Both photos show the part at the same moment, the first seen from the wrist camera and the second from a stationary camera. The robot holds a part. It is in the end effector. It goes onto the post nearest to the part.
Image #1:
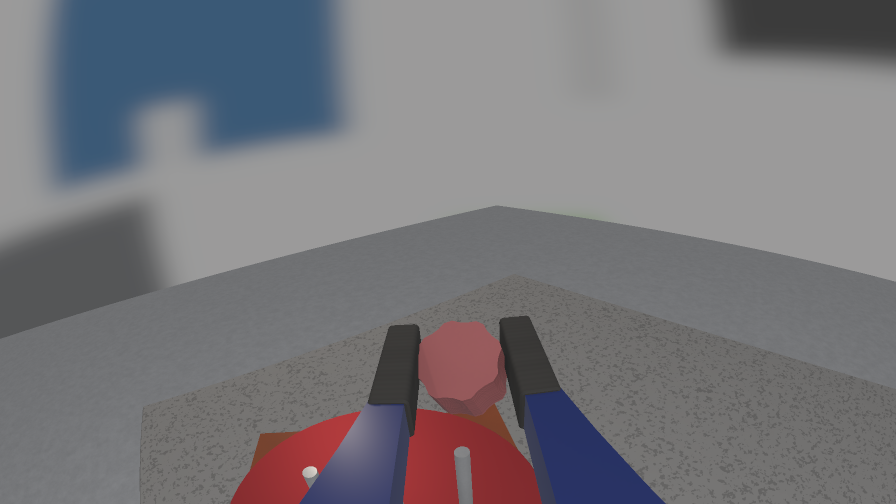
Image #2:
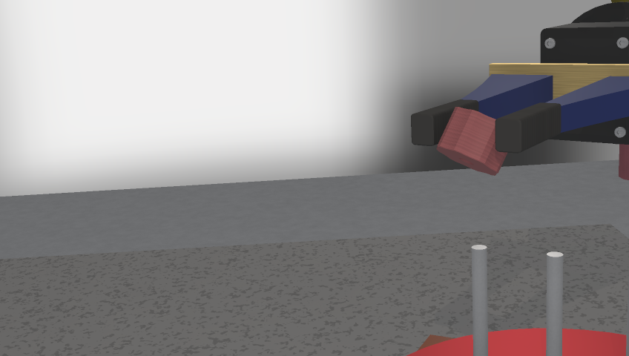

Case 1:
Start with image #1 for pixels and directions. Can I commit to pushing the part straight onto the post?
Not yet. Tilt the part's upper end 12° right and 31° to the far side, pivoting on its lower end. Shift the part 4 mm left and 1 mm to the near side. Then slide it straight on.
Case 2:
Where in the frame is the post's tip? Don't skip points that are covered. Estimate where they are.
(461,452)
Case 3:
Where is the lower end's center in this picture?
(470,379)
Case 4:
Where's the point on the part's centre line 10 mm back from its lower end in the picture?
(462,367)
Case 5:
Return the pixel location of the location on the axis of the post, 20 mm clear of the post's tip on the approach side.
(458,411)
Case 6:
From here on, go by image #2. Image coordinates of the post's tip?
(479,247)
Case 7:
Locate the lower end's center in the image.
(466,161)
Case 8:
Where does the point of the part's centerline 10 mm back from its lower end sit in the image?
(477,136)
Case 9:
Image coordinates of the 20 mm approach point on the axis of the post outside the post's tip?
(478,195)
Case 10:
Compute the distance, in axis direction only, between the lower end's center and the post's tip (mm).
33
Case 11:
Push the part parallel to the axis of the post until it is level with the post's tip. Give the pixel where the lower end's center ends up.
(467,245)
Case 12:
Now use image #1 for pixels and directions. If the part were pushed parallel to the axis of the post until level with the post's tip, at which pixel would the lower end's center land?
(473,450)
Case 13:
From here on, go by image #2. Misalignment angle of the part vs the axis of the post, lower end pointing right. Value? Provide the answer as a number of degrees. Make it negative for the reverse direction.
-25
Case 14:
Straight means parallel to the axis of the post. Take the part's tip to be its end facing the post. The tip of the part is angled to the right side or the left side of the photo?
It is angled to the left side.
